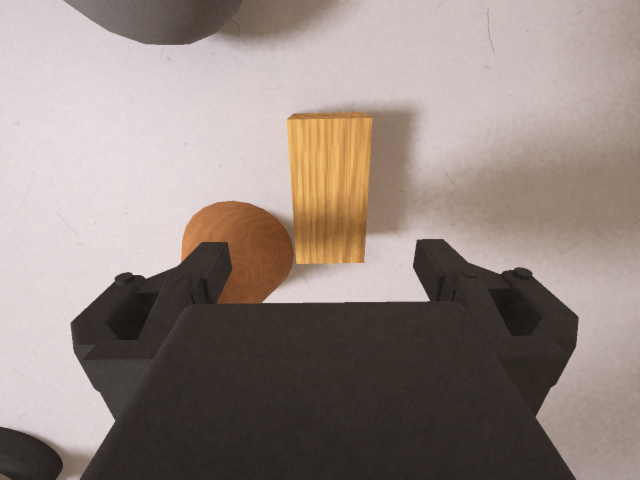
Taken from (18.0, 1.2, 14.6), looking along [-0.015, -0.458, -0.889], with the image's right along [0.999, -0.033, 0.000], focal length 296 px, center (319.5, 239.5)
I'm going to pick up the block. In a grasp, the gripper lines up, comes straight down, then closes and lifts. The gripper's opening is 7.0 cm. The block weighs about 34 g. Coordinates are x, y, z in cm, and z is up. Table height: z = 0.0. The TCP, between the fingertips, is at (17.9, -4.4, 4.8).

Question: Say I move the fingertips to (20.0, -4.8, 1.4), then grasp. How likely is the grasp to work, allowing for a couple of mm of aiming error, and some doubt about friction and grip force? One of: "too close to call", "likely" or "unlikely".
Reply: too close to call

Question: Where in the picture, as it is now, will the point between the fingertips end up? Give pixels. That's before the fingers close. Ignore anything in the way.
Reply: (366, 224)

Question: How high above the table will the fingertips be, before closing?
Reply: 1.4 cm

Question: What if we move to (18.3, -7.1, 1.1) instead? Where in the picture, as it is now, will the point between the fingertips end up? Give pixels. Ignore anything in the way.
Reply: (331, 263)

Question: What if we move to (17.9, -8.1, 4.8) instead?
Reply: (324, 327)
